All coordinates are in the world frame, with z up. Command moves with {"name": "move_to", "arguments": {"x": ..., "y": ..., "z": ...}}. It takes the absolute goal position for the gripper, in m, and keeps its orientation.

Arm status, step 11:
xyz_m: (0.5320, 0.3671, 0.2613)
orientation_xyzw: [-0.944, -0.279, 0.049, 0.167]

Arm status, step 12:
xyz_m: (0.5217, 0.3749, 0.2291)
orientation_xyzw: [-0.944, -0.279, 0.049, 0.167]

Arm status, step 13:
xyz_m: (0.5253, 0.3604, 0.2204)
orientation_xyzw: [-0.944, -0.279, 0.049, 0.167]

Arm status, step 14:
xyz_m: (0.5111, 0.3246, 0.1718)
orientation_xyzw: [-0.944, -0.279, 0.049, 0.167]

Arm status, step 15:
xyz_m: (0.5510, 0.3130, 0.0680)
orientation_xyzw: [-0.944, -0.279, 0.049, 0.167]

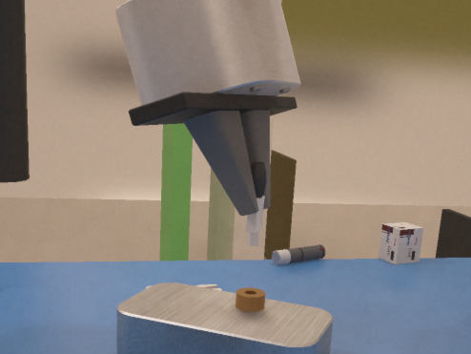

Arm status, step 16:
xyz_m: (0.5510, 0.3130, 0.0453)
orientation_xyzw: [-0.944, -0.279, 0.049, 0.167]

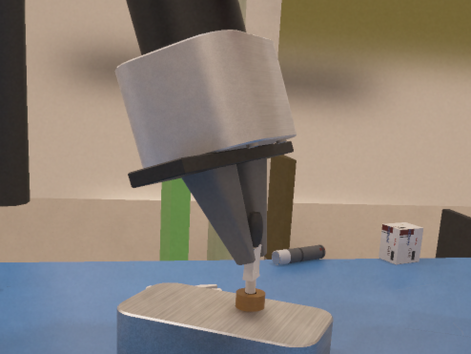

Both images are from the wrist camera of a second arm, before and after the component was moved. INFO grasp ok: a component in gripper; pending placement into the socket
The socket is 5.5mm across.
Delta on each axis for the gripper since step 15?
(0.0000, 0.0000, -0.0227)
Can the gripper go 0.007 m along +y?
{"name": "move_to", "arguments": {"x": 0.5510, "y": 0.3200, "z": 0.0453}}
